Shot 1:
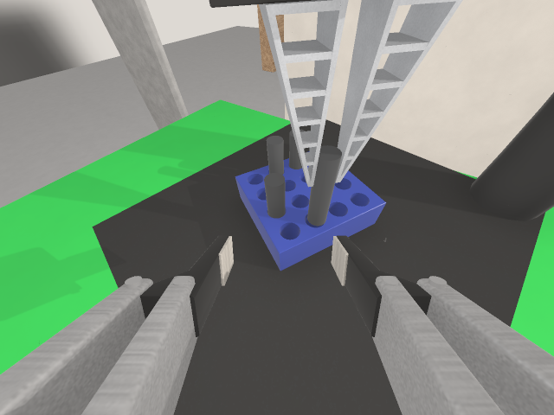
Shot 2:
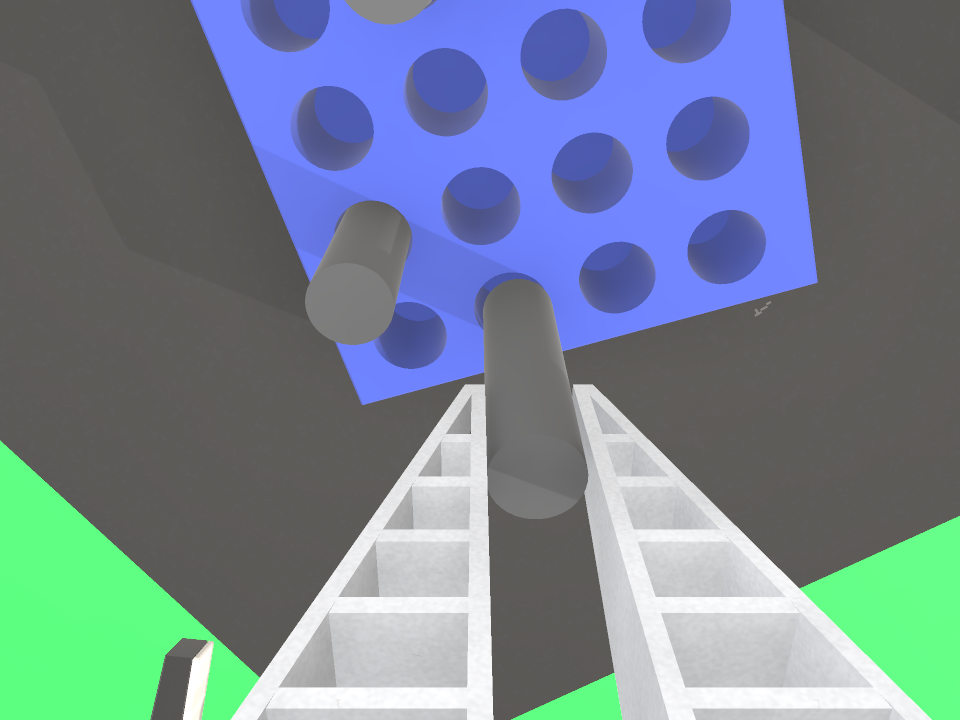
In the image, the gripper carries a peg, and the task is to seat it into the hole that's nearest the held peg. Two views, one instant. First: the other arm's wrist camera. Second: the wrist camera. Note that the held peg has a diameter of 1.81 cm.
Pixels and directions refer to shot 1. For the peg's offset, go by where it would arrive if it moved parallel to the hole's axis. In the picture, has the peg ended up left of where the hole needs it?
No
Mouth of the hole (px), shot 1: (314, 219)
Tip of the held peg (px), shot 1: (316, 218)
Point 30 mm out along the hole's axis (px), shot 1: (318, 198)
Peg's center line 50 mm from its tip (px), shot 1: (323, 179)
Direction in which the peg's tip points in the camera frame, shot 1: [0.04, 0.64, 0.77]
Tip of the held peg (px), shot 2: (517, 311)
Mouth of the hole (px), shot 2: (511, 307)
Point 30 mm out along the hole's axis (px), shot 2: (516, 359)
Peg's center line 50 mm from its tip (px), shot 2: (529, 408)
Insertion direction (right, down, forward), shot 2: [0.00, -0.45, 0.89]
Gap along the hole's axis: 1.9 mm
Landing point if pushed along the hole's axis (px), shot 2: (517, 308)
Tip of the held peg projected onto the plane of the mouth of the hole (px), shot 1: (316, 219)
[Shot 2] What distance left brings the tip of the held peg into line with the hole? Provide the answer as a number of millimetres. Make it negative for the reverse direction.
1.5
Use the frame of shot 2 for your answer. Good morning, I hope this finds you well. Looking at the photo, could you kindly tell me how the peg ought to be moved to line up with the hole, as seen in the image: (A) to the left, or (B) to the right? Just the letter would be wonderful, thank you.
A
